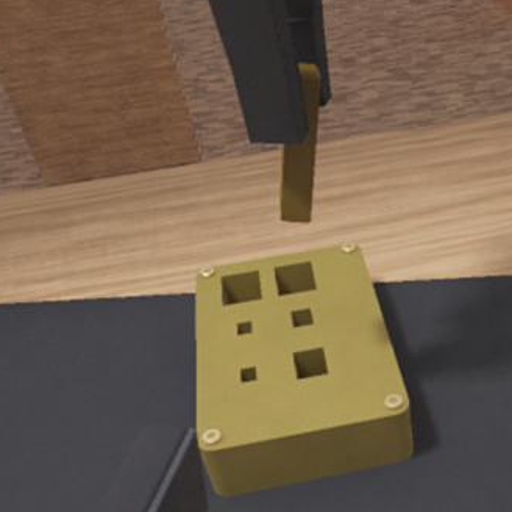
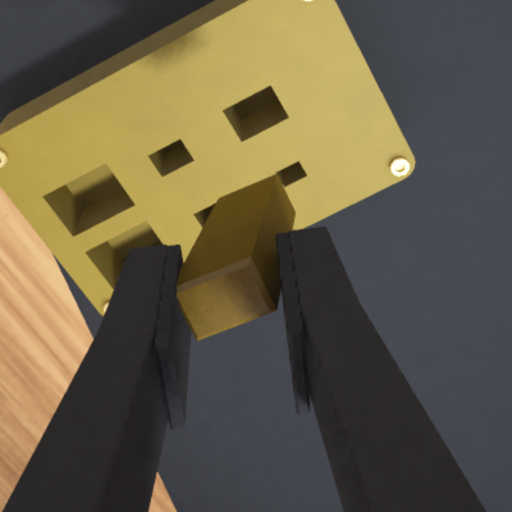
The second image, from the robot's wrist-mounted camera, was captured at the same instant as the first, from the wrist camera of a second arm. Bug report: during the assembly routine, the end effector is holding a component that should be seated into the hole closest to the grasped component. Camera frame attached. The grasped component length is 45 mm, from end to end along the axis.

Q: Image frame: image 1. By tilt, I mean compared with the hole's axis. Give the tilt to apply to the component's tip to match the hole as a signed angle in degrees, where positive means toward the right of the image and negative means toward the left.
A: +13°

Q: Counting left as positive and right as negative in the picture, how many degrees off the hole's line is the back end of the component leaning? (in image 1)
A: -13°

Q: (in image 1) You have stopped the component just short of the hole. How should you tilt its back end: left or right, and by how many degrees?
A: Left, 13°

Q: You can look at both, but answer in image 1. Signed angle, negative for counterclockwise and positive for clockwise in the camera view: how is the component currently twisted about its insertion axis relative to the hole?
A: 3°

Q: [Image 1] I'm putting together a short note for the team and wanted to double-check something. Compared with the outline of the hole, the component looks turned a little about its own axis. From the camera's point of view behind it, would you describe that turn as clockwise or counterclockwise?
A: Clockwise

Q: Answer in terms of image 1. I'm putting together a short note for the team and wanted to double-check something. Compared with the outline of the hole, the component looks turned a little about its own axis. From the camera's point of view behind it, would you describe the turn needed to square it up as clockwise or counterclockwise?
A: Counterclockwise

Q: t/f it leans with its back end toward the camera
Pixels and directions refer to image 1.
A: false

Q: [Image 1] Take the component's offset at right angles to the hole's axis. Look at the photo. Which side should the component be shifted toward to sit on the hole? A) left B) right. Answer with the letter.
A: A

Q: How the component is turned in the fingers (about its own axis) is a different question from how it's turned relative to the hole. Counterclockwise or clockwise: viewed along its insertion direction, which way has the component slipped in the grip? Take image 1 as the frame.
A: It has slipped counterclockwise in the grip.

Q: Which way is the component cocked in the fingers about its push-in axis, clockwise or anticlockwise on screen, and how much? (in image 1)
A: anticlockwise, 19°

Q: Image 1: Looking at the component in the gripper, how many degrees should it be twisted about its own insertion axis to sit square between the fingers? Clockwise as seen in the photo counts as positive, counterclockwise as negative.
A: 19°
